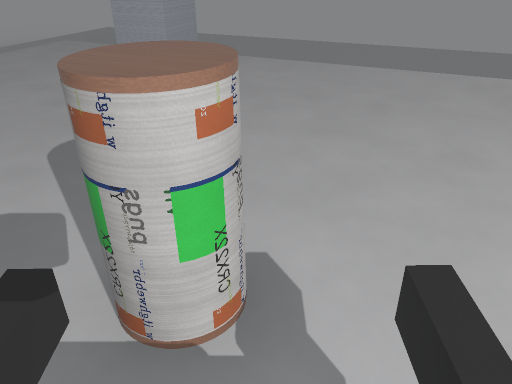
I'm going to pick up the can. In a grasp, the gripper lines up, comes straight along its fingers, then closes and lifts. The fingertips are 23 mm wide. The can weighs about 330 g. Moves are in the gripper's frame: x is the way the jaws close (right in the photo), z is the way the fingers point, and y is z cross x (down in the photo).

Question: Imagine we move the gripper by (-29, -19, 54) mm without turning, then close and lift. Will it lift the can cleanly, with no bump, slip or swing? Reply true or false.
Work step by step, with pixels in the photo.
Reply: Open fingertips: (33, 166) and (294, 163)
Their height above the table: 80 mm
Way in: clear.
The fingers overlap it by 24 mm from their tips.
Width at the pads: 61 mm
Once gripped, the pads press on it about 20° from head-on.
Weight: about 330 g
Center of mass: (169, 195)
The pads can hold that.
Answer: true
